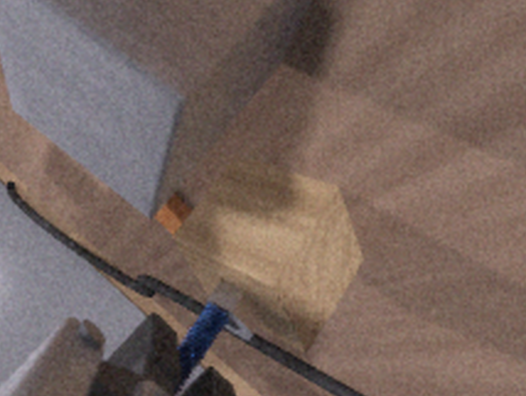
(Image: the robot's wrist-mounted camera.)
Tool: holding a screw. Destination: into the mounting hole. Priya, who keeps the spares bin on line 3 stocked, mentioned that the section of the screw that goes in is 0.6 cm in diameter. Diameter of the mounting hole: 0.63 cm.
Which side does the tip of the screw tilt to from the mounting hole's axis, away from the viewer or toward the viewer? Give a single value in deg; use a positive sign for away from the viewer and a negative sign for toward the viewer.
-2
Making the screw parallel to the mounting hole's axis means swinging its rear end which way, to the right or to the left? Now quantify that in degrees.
0°
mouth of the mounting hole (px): [228, 320]
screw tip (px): [218, 312]
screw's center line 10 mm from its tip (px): [191, 351]
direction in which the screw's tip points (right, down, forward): [0.62, -0.66, 0.42]
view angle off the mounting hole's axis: 76°
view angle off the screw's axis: 77°
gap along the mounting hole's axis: 0 mm
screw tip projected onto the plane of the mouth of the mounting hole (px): [219, 311]
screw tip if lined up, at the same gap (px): [227, 321]
